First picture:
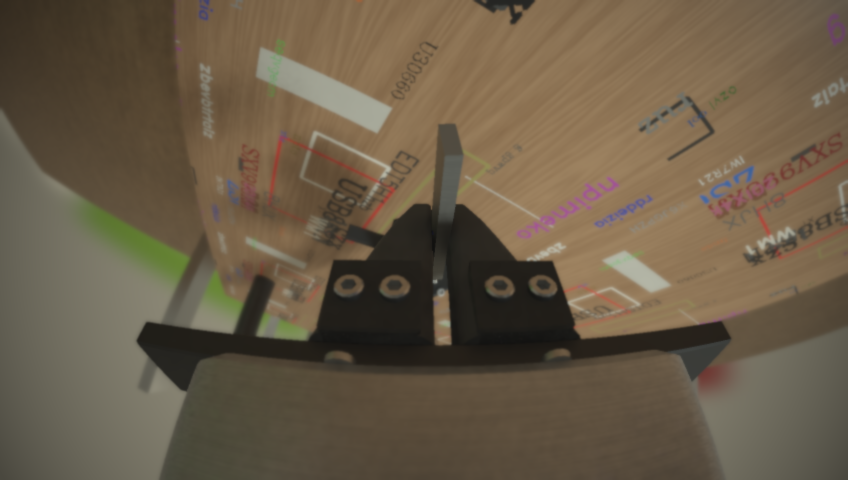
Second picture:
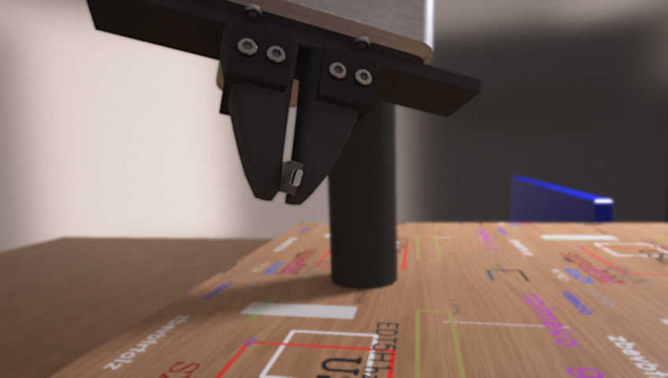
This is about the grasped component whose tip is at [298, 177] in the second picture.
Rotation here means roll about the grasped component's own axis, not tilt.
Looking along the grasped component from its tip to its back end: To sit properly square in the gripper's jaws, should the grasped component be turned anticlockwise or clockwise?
Anticlockwise
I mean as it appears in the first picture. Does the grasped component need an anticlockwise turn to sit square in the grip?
No
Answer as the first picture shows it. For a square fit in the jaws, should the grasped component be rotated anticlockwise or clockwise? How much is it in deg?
Clockwise, 6.1°
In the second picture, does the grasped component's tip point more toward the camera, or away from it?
Toward
